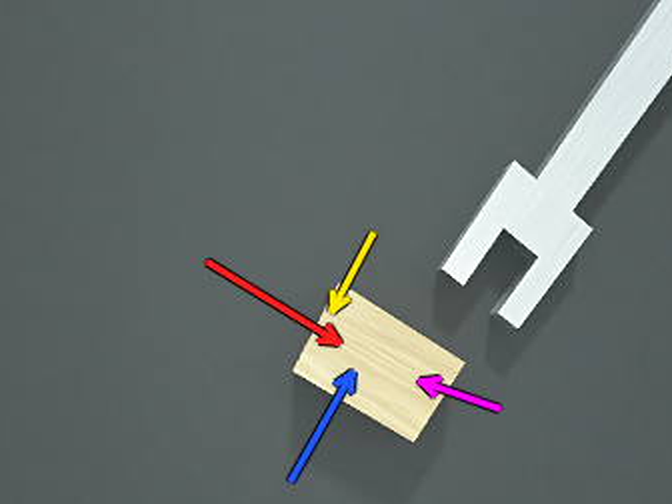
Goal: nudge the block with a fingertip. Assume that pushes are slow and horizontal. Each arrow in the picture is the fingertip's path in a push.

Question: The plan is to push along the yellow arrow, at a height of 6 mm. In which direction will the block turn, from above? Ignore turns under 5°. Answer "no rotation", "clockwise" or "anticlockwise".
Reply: anticlockwise

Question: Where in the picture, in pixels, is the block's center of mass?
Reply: [375, 365]

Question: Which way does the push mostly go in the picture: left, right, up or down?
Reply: down

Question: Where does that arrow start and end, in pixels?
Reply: From [372, 234] to [332, 310]
